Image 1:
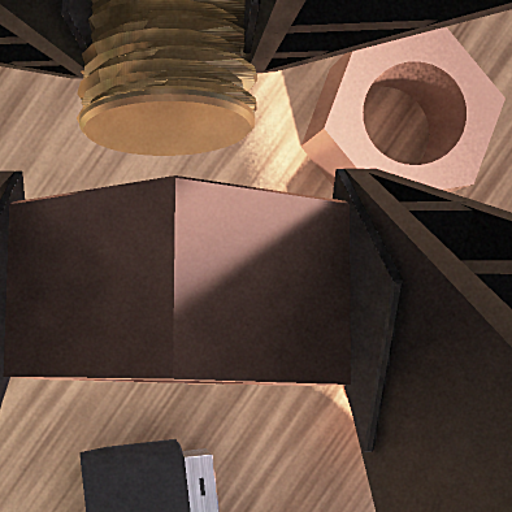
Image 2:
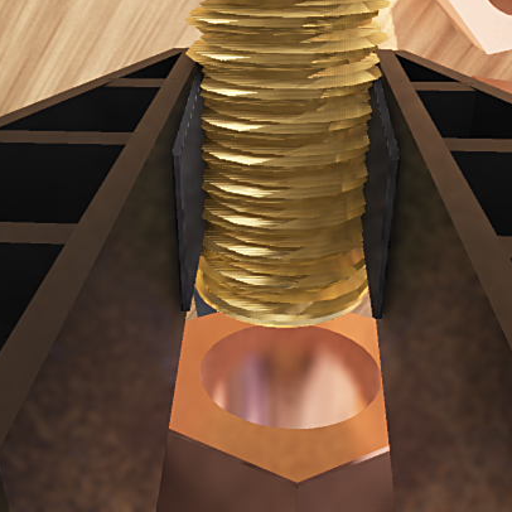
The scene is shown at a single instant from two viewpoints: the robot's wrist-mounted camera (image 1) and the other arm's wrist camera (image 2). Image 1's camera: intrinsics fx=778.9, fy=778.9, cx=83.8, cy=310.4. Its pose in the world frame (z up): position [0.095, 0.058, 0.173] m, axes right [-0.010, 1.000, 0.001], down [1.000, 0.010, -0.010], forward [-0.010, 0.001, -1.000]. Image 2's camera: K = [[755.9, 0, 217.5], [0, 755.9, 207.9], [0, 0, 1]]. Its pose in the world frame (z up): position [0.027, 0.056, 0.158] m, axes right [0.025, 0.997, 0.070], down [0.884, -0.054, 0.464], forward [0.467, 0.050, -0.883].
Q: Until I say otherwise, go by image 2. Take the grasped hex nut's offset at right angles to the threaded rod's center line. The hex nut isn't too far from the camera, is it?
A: No, it isn't.
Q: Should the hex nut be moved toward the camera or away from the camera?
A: away from the camera
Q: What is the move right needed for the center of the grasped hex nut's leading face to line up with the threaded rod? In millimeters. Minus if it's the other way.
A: -1.2
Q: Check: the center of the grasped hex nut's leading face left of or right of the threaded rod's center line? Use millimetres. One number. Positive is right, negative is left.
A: +1.2
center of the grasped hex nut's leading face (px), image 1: (174, 221)
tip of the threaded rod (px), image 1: (166, 131)
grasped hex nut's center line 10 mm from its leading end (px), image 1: (173, 315)
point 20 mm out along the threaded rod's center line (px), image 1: (163, 312)
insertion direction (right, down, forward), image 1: [0.02, -0.99, 0.10]
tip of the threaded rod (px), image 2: (281, 284)
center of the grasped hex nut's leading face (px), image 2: (289, 370)
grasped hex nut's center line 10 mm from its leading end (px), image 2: (287, 439)
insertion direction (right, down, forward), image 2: [-0.02, -0.92, -0.39]
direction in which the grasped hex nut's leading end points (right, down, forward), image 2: [-0.02, -0.92, -0.39]
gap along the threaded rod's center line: 10.4 mm
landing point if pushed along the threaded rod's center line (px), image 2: (291, 291)
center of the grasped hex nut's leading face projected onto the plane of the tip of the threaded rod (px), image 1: (176, 126)
